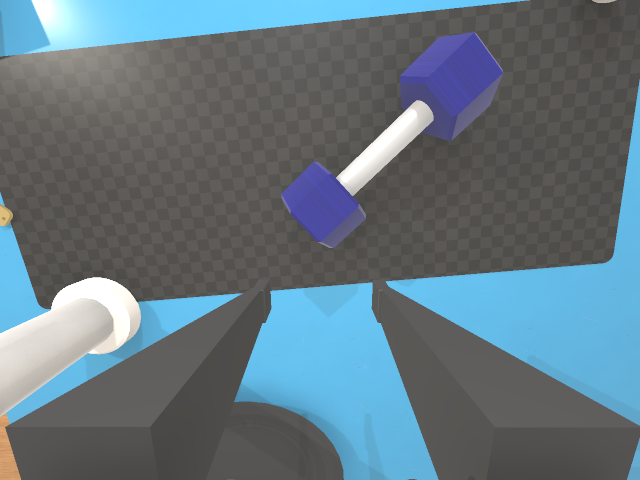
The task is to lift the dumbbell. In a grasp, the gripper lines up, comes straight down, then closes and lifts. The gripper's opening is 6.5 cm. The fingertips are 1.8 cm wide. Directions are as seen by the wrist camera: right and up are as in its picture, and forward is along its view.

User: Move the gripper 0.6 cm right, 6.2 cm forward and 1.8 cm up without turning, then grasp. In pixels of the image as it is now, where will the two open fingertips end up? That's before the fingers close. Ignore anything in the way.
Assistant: (291, 259) and (364, 259)

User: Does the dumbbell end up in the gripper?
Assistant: No.
